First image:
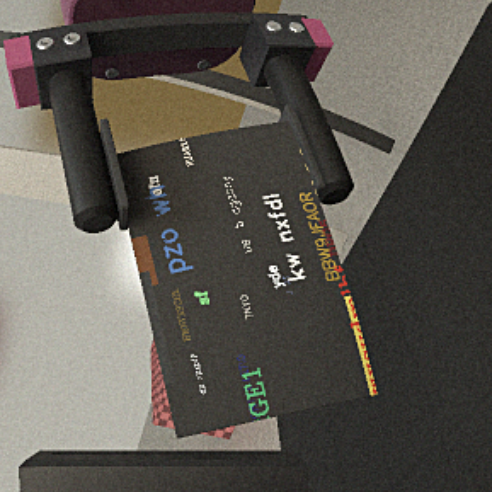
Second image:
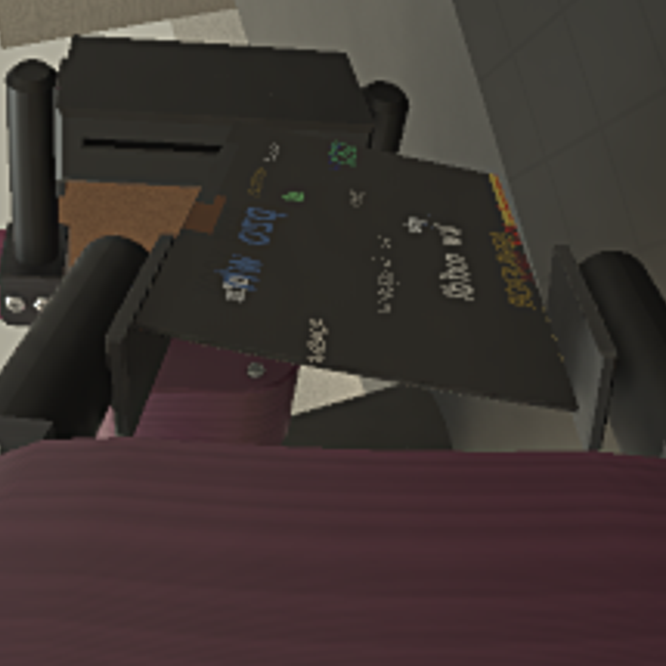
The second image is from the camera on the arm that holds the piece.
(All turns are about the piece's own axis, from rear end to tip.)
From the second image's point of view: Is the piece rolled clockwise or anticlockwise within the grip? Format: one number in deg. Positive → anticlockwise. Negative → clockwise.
-11
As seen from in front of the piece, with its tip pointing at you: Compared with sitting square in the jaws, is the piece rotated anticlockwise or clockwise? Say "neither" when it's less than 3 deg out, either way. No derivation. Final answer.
anticlockwise
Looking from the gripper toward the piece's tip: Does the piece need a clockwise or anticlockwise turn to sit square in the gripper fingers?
anticlockwise
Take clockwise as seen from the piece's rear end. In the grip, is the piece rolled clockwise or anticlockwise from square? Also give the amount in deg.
clockwise, 11 deg
